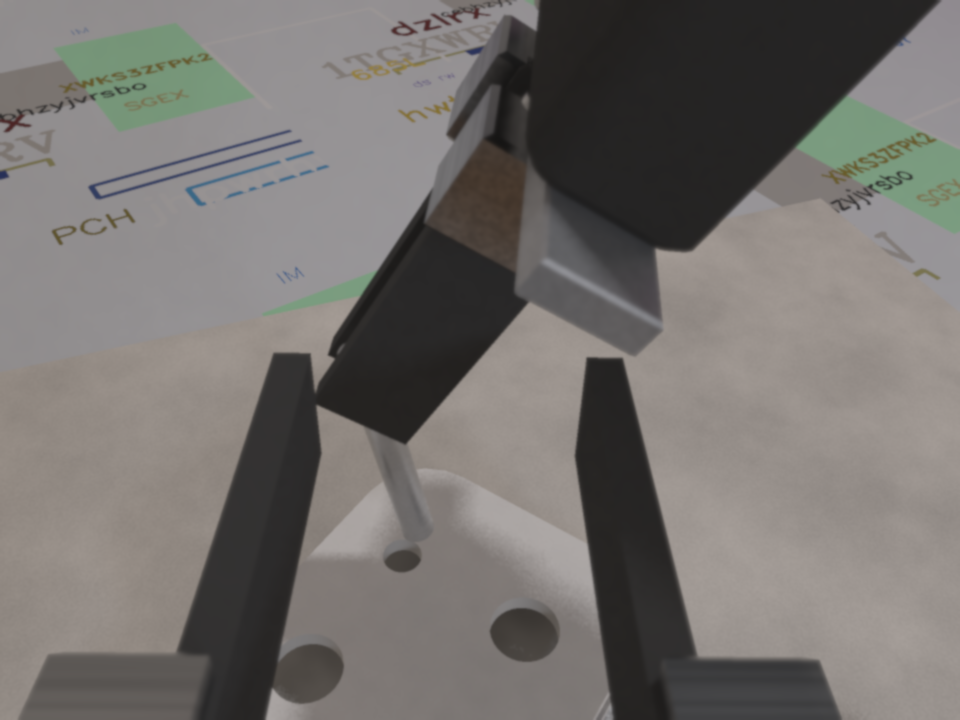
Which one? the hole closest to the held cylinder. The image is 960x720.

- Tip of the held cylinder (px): (418, 528)
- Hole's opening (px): (402, 555)
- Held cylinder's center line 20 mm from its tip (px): (399, 475)
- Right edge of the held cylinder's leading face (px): (434, 525)
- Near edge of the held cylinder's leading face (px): (418, 541)
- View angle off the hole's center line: 34°
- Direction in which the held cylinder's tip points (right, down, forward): [0.16, 0.74, 0.66]
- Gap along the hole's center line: 12.5 mm
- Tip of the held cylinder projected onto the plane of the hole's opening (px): (418, 557)
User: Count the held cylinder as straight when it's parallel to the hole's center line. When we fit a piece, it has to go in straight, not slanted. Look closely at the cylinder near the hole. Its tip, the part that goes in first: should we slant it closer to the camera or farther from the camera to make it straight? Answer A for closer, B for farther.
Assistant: B
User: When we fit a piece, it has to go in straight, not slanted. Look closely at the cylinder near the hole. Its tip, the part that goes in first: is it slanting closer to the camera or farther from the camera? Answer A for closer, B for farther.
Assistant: A
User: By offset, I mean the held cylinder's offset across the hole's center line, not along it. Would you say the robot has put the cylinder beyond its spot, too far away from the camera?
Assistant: No
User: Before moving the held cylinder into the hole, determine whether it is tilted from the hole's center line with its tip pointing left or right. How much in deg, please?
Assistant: 11° right
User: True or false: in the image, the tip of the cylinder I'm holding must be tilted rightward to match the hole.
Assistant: False
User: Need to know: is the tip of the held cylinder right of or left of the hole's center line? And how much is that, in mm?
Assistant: 4.2 mm right
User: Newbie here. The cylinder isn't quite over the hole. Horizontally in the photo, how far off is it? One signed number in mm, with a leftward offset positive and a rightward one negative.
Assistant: -4.2 mm
